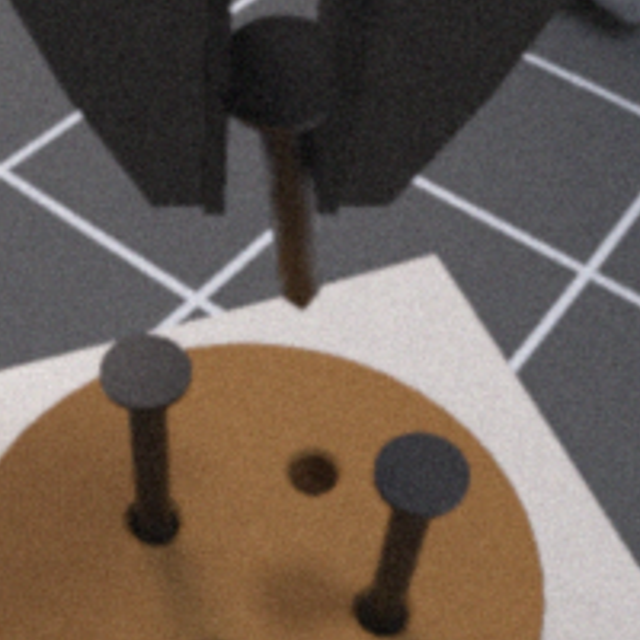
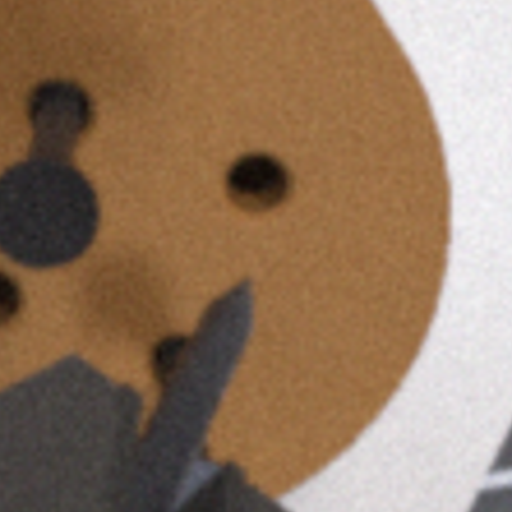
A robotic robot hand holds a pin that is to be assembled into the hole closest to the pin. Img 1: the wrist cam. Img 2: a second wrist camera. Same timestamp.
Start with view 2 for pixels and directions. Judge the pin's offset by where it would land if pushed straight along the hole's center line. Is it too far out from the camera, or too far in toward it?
Too far in toward the camera, 2.8 mm.
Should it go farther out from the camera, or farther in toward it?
Farther out from the camera, 2.8 mm.
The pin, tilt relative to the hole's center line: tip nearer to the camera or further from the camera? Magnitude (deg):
Nearer, 7 degrees
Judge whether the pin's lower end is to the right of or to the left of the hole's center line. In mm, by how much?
Left, 2.4 mm
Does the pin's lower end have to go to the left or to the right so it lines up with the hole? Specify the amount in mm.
Right, 2.4 mm
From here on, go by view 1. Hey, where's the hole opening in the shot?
[314, 472]
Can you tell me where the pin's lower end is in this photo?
[301, 308]
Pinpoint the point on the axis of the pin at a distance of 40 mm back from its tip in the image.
[284, 116]
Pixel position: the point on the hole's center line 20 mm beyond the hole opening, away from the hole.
[327, 377]
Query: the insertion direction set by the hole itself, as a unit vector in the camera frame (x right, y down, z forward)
[-0.01, 0.74, 0.68]
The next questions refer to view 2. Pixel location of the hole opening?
[256, 186]
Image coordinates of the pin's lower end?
[247, 280]
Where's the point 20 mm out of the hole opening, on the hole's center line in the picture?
[271, 255]
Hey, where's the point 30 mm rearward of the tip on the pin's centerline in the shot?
[142, 502]
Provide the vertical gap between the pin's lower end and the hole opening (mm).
32.2 mm
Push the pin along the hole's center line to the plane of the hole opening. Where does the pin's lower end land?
[228, 165]
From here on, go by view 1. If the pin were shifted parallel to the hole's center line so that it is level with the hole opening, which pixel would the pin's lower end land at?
[285, 473]
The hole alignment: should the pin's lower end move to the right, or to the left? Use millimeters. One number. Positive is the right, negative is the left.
3.6
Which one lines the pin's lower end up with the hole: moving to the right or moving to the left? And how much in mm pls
Right, 3.6 mm
